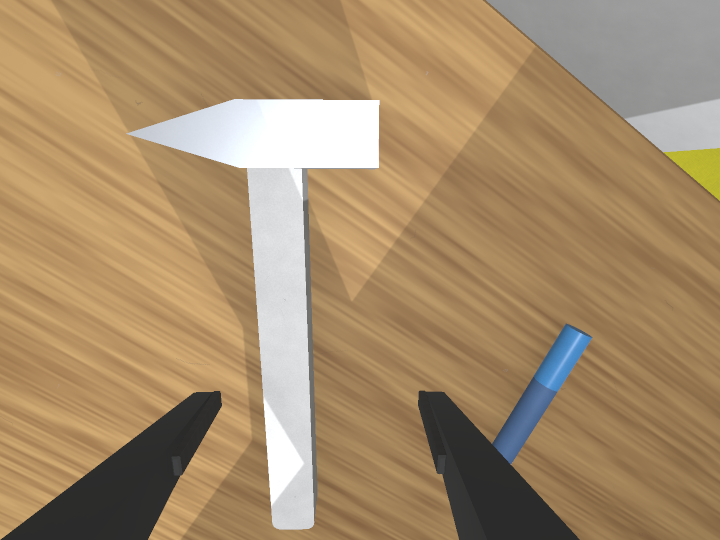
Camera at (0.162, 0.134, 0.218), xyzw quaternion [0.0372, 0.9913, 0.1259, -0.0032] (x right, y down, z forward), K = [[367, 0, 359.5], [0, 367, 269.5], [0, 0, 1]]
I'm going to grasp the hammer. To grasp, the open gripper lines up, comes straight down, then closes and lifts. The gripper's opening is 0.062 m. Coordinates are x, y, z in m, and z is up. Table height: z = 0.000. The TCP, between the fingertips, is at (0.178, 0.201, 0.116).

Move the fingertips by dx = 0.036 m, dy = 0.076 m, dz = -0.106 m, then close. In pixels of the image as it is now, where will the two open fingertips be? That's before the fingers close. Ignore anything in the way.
(243, 409) and (339, 408)

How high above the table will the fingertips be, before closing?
0.010 m

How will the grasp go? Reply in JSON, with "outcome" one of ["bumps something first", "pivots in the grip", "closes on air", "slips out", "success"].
{"outcome": "pivots in the grip"}

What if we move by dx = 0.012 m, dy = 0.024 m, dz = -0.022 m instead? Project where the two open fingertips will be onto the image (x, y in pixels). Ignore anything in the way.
(221, 421) and (380, 420)

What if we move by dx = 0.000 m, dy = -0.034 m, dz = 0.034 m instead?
(135, 346) and (440, 346)

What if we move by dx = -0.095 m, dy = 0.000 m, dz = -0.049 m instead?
(474, 317) and (612, 317)

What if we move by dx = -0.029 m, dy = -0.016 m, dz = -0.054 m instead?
(322, 291) and (460, 291)

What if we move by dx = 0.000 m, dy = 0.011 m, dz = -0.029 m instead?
(251, 378) and (406, 378)

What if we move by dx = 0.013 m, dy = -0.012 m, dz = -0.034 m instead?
(214, 322) and (370, 322)

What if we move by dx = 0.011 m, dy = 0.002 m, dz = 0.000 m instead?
(189, 405) and (385, 404)
